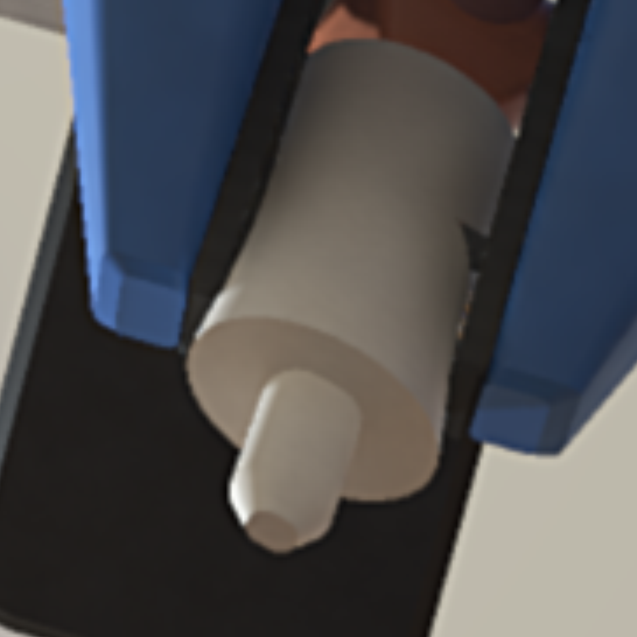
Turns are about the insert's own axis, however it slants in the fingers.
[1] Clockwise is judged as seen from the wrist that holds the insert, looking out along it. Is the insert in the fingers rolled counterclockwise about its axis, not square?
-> Yes
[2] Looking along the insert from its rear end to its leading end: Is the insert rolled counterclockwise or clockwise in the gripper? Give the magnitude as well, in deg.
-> Counterclockwise, 17°
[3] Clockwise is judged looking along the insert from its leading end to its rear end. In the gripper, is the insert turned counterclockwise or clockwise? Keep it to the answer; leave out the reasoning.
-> Clockwise
